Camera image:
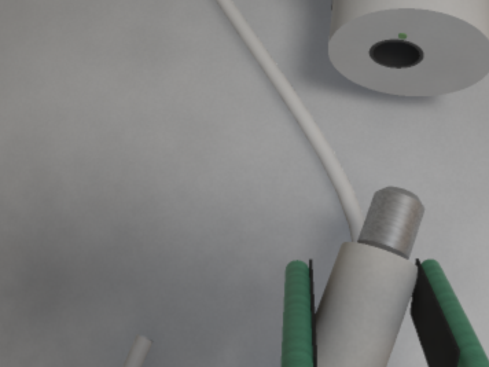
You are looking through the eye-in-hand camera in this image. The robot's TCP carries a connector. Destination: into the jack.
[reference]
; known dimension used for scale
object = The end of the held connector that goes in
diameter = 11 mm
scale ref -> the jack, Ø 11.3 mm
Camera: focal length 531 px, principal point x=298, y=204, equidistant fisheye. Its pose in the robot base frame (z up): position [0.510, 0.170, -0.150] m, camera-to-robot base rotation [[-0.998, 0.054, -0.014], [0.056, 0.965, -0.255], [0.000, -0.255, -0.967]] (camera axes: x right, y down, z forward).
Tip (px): x=401, y=194
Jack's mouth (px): x=396, y=54
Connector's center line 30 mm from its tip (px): x=353, y=334
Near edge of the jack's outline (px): x=396, y=41
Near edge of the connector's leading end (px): x=402, y=188
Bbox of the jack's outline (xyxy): [372, 41, 419, 66]
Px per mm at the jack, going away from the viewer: 2.2
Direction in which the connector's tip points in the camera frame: [0.36, -0.90, 0.24]
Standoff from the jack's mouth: 36.2 mm
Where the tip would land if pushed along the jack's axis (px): x=408, y=44
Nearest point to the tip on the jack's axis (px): x=388, y=199
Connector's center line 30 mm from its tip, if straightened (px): x=389, y=342

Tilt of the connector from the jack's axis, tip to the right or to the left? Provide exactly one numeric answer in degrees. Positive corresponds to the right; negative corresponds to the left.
14.0

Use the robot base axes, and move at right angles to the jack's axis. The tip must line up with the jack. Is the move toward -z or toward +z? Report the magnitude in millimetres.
-z, 4.9 mm

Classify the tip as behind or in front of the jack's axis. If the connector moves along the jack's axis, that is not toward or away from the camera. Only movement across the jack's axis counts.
In front

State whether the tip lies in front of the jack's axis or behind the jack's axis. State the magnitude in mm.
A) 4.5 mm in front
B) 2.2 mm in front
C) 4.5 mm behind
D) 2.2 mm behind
A

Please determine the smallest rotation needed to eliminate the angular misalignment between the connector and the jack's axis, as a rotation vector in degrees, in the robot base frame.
[0, 0, 14]

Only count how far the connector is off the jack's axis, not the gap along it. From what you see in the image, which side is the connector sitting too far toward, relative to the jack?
The right

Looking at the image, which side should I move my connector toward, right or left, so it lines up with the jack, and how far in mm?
Left, 2.8 mm

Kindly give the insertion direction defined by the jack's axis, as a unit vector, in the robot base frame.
[-0.17, -0.99, 0.00]

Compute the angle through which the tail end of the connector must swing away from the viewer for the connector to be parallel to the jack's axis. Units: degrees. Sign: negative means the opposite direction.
2.4

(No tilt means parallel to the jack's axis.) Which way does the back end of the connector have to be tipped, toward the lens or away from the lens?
Away from the lens

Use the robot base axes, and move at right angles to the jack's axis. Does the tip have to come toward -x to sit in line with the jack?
No
